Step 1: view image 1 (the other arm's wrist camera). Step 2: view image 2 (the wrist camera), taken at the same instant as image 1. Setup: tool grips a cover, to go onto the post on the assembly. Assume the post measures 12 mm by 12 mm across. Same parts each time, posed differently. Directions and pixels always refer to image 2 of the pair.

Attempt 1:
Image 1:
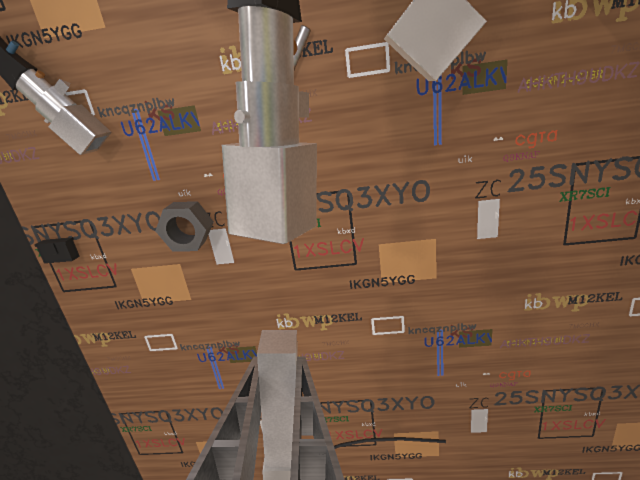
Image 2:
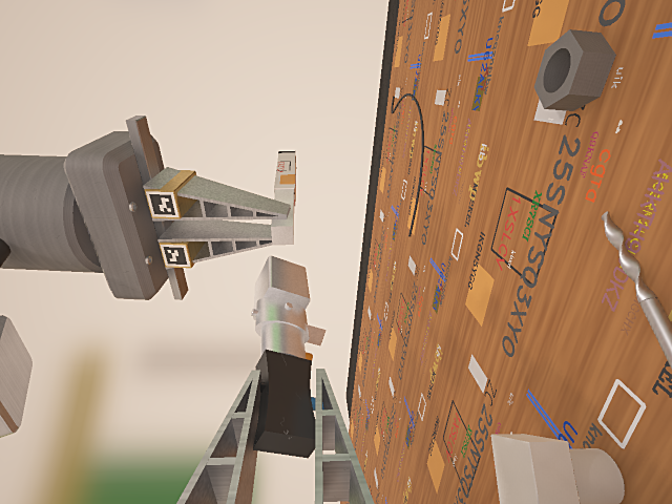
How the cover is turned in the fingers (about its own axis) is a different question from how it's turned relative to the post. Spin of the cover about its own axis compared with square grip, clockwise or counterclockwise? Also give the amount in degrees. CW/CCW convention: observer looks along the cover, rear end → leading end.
clockwise, 27°
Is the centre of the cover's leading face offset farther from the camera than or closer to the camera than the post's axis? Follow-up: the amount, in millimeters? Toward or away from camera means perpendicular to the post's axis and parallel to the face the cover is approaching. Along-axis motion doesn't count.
farther, 0.2 mm
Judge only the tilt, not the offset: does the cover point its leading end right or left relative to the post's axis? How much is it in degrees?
left, 3°
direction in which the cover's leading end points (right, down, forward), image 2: [-0.15, -0.53, 0.84]

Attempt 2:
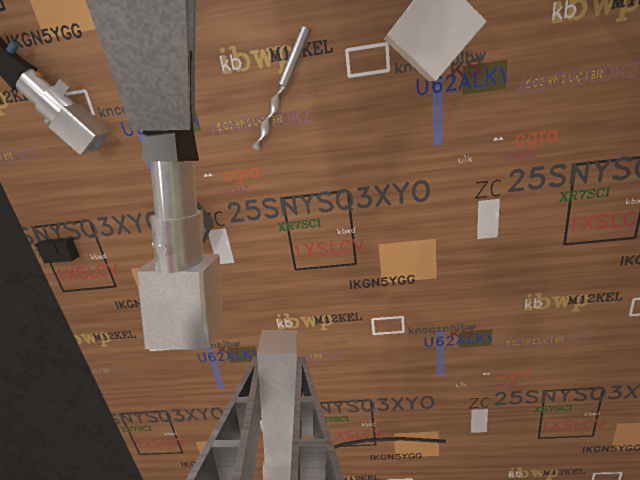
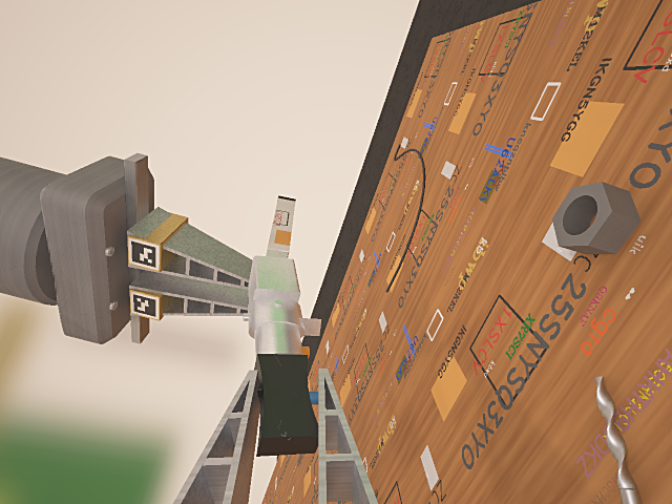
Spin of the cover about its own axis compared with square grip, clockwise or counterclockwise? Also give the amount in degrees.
clockwise, 14°
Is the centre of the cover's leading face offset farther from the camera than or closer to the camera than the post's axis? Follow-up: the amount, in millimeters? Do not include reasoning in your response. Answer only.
closer, 28.4 mm
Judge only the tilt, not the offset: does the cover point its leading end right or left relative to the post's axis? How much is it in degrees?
left, 10°
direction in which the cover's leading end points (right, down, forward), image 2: [-0.20, -0.55, 0.81]
